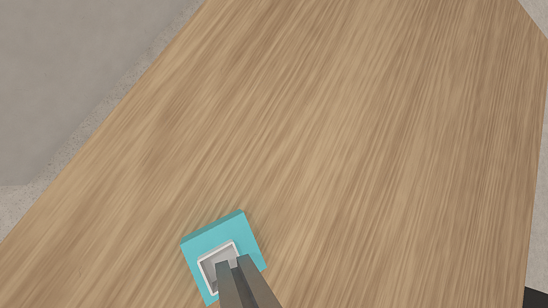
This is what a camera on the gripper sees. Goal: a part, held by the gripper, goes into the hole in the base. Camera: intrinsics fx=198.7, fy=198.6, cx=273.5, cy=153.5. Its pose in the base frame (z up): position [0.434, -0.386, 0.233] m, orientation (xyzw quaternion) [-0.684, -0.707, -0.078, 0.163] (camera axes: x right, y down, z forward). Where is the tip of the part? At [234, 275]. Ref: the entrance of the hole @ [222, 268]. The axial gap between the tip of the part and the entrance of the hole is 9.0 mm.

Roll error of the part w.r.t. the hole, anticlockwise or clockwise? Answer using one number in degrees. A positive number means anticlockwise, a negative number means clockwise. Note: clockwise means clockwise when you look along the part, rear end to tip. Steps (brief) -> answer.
Across its tip, its midline runs from [216, 281] to [250, 270]
Matched to the hole, that would run from [218, 285] to [249, 266]
So it's rolled about 15° clockwise
Answer: -15
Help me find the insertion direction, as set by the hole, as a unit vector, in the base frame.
[0.00, 0.00, -1.00]
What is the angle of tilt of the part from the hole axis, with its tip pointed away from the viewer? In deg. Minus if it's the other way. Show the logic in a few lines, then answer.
If it were straight, the part would be seen about 26° from end-on
It's seen about 25° from end-on
Its rear end leans 26 - 25 = 1° toward the viewer, so its tip points away from the viewer
Answer: 1
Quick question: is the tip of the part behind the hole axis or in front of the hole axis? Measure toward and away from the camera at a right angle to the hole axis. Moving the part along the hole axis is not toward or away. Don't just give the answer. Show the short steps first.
Tip at [234, 275], hole at [222, 268]
Gap along the axis ≈ 9.0 mm
Pushed straight in, it lands at [232, 271]
Its miss has a component of 7.1 px away from the viewer
Scale that way ≈ 1.08 px/mm
Offset = 7.1 / 1.08 = 6.6 mm
Answer: behind
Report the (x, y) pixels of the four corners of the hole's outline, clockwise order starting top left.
[199, 262], [232, 243], [244, 273], [213, 293]
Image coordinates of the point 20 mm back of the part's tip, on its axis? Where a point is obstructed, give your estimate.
[237, 286]
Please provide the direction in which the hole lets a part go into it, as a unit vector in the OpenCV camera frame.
[-0.34, 0.11, 0.93]
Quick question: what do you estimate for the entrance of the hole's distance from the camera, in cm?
21.7 cm
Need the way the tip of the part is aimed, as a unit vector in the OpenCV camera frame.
[-0.34, 0.13, 0.93]
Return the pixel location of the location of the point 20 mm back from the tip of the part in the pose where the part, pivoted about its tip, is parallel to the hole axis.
[237, 287]
